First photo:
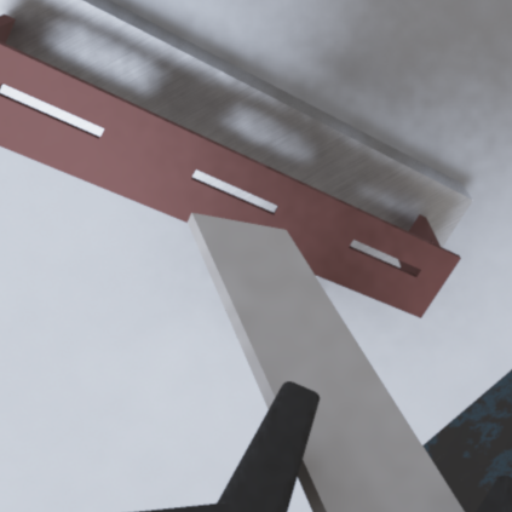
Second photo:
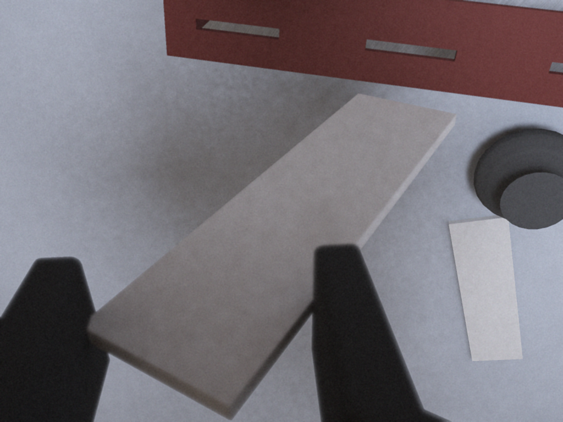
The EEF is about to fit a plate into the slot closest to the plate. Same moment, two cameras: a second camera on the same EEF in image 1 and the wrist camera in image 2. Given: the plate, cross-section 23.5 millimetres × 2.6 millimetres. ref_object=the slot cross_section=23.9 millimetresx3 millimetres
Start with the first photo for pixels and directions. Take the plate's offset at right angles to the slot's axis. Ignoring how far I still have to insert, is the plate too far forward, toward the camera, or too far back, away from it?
It's too far forward.
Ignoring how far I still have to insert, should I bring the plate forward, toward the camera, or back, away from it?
I should bring it back.
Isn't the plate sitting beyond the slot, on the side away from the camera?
No
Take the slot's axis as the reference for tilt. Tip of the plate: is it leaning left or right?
Left.
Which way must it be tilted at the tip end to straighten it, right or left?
right
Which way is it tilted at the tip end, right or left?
left
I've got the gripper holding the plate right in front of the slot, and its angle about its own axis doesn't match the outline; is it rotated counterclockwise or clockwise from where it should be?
It's rotated 4° counterclockwise from where it should be.
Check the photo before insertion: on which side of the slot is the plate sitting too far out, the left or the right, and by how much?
The right, 1.6 mm
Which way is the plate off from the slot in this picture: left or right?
right
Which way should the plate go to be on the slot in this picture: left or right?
left
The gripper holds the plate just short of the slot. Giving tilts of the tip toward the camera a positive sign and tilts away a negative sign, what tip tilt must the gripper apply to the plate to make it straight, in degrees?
-5°
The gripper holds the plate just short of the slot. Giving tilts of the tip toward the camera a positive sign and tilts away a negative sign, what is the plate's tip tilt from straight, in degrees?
+5°
